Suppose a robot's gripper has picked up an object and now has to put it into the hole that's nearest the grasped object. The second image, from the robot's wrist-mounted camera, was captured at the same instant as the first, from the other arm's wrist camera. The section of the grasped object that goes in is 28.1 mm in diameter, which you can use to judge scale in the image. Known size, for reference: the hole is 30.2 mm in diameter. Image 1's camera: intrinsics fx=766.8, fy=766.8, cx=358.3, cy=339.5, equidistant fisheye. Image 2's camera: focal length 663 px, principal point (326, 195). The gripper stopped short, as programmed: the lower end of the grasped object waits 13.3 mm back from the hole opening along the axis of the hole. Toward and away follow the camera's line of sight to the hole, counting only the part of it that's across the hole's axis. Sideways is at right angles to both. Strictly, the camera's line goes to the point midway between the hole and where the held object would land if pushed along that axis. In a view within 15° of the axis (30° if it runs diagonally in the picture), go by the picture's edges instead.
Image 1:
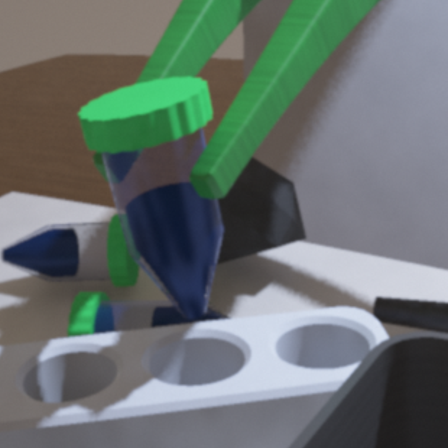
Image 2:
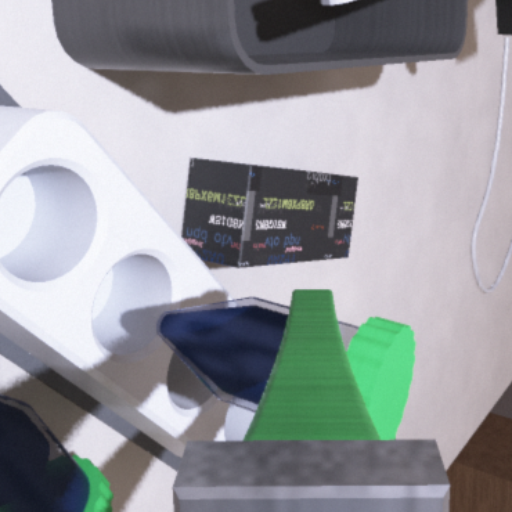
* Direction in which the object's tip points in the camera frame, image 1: [0.11, 0.82, 0.56]

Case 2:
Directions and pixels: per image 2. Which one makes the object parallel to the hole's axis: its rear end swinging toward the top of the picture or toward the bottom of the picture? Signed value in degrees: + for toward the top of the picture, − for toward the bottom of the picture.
0

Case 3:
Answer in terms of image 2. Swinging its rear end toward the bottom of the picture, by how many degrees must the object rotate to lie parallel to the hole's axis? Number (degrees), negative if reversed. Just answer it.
0

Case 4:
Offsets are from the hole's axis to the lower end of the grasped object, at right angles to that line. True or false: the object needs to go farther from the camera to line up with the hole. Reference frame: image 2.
True

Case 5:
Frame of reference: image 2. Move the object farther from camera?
Yes

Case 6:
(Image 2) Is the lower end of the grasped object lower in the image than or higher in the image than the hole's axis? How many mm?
Lower, 2.8 mm

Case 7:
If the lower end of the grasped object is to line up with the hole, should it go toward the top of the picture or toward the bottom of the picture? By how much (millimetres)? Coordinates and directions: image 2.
Up, 2.8 mm
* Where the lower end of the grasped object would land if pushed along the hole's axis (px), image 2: (131, 313)
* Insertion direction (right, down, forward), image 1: [-0.02, 0.87, 0.50]

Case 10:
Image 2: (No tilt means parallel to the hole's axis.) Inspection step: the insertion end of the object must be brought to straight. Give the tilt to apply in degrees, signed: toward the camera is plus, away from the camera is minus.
-9°

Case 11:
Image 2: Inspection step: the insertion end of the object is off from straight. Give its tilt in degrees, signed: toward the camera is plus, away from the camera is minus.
9°
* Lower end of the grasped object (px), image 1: (194, 312)
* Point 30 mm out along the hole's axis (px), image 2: (215, 328)
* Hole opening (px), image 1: (196, 355)
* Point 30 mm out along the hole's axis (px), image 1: (188, 266)
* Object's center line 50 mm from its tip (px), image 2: (324, 375)
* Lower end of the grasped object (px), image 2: (164, 323)
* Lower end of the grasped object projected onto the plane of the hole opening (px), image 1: (198, 350)
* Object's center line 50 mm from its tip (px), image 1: (156, 159)
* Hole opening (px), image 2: (139, 305)
